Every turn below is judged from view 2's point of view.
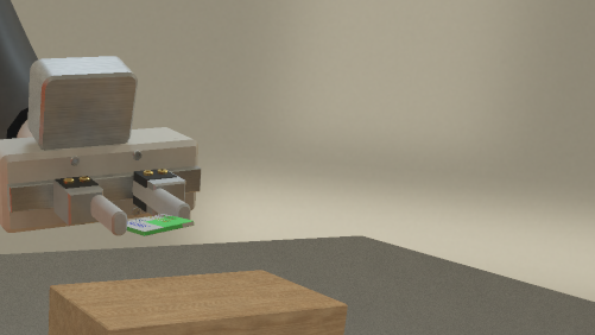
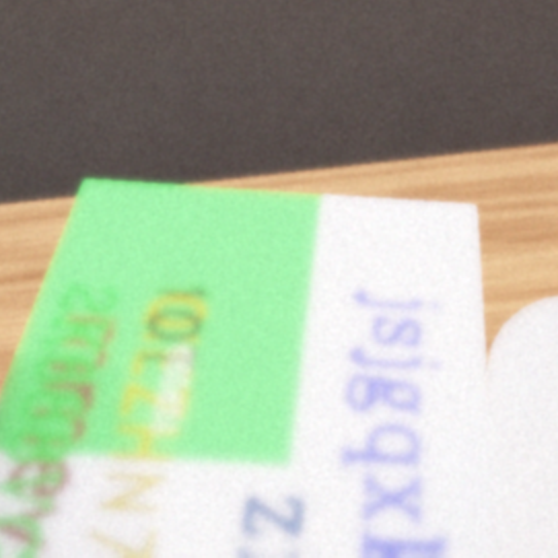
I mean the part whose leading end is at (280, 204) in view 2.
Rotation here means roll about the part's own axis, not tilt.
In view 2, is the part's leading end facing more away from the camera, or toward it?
Away
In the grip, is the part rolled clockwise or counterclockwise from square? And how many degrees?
Clockwise, 4.5 deg
